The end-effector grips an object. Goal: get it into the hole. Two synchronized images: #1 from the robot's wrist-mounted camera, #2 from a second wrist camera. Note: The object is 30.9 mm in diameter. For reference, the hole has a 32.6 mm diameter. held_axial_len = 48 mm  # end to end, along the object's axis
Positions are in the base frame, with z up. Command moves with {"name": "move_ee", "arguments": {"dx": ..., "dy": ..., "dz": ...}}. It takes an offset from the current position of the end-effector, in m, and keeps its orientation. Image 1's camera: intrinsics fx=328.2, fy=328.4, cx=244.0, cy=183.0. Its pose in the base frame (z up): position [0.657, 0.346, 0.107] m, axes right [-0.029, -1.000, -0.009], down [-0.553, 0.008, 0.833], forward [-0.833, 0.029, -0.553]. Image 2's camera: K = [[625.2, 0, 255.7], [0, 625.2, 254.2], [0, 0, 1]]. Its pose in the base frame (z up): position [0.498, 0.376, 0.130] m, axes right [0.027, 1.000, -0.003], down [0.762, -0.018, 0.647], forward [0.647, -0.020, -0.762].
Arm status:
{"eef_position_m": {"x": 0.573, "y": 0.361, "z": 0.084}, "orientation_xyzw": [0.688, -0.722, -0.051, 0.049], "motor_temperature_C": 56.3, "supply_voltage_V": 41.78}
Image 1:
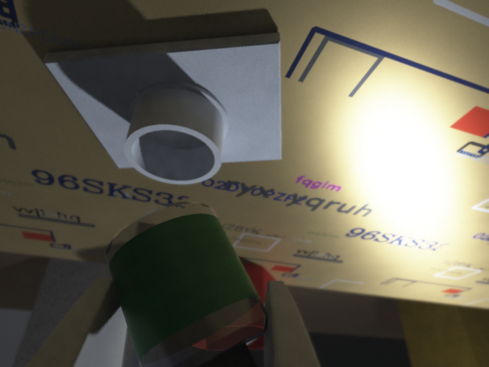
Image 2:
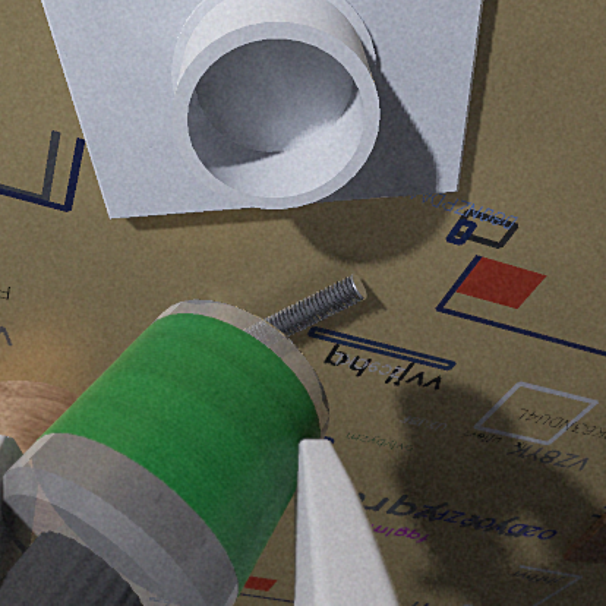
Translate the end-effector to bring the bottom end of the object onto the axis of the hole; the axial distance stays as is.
{"name": "move_ee", "arguments": {"dx": -0.020, "dy": 0.006, "dz": 0.000}}
